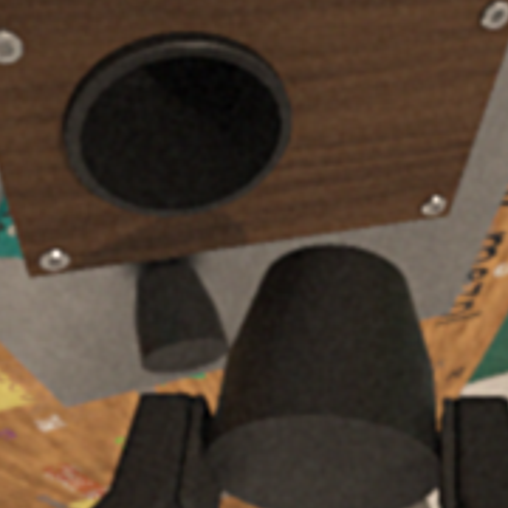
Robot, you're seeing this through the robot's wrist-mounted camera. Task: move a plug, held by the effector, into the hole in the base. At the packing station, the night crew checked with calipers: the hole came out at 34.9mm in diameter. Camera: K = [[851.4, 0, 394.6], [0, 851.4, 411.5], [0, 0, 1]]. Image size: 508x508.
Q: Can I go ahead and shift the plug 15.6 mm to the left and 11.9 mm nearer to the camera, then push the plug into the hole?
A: Not yet. Swing the plug's tail end 20 degrees to the right and 6 degrees further from the camera, pivoting on its leading end. Then make that move, and guide it straight in.
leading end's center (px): (335, 293)
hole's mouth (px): (184, 140)
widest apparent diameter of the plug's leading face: 150 px
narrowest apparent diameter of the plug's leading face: 92 px
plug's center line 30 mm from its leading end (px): (325, 448)
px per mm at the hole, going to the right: 5.8
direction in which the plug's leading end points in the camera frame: [0.02, -0.87, 0.50]
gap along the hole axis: 32.0 mm
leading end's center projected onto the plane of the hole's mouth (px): (283, 158)
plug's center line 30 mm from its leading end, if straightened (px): (394, 443)
